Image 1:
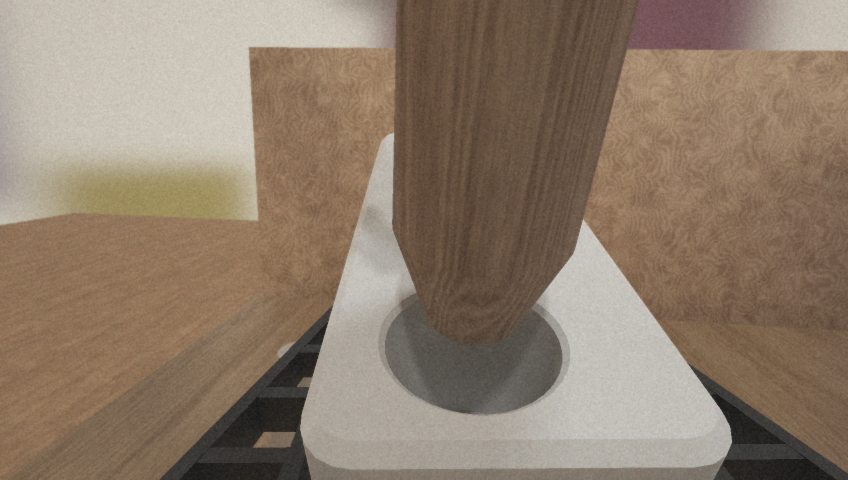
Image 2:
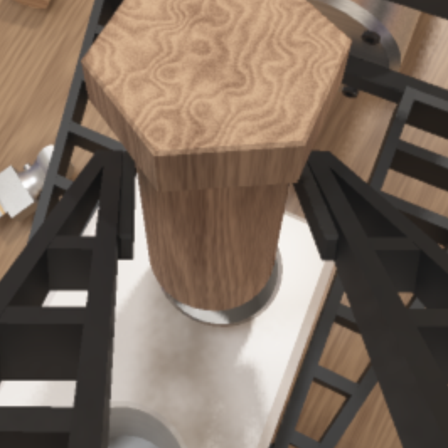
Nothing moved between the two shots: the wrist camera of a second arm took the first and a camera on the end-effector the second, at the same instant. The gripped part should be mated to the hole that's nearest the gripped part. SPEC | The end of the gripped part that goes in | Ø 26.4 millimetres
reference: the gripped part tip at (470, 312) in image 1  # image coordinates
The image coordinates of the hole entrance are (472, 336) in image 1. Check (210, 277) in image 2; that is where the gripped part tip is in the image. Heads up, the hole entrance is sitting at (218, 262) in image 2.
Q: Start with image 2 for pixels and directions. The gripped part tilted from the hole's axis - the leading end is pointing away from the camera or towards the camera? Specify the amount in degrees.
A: towards, 1°

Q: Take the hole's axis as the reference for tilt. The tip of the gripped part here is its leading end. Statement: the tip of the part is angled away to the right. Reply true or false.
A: true

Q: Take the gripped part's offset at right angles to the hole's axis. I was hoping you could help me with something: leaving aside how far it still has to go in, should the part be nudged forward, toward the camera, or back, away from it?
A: back

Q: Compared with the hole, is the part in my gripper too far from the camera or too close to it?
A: It's too close to the camera.
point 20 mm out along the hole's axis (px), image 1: (479, 222)
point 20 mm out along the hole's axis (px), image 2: (225, 226)
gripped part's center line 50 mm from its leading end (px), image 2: (212, 166)
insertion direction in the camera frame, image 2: [0.02, 0.59, 0.81]
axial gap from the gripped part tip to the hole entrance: 1.2 mm
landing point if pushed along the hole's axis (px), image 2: (210, 279)
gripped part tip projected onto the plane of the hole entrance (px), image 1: (470, 317)

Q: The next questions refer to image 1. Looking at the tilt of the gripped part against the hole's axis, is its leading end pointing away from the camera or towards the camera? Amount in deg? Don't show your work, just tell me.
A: towards, 1°
